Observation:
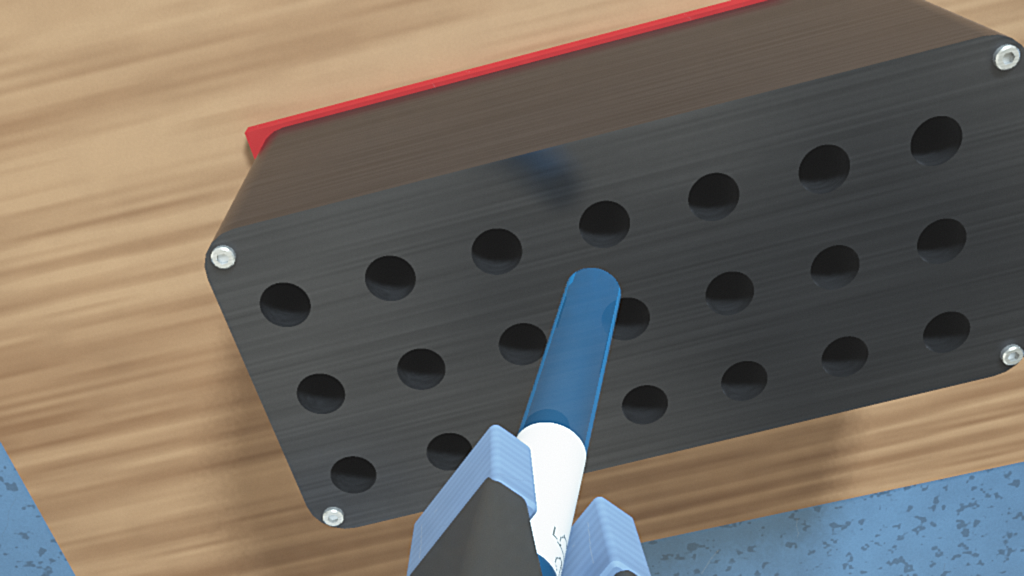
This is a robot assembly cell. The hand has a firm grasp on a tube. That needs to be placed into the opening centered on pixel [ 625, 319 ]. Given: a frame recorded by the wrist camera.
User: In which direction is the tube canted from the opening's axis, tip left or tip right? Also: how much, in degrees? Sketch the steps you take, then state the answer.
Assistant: Tip at (593, 290)
50 mm back along its center line: (552, 444)
If it were straight, that would be at (637, 439)
The difference has a component of 83.0 px left
At about 6.64 px/mm, that's 83.0 / 6.64 = 12.5 mm
Its rear end leans asin(12.5 / 50) = 14° that way, so its tip points right
=> Right, 14 degrees
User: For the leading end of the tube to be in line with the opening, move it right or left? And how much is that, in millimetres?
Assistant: Right, 4.6 mm
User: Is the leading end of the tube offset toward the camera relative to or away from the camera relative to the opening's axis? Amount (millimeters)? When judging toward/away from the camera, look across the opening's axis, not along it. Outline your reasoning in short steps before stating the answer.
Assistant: Tip at (593, 290), opening at (625, 319)
Gap along the axis ≈ 28.4 mm
Pushed straight in, it lands at (576, 232)
Its miss has a component of 97.4 px toward the camera
Scale that way ≈ 3.94 px/mm
Offset = 97.4 / 3.94 = 24.7 mm
=> Toward, 24.7 mm
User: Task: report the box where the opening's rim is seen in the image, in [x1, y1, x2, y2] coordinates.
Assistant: [601, 297, 650, 340]
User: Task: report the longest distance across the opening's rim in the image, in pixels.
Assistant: 49 px
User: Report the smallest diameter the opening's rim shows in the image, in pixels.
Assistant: 42 px
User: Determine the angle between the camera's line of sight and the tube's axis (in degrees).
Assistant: 29 degrees
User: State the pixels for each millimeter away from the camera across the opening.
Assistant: 3.8
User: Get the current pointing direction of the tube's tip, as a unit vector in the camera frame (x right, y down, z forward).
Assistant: [0.20, -0.46, 0.86]
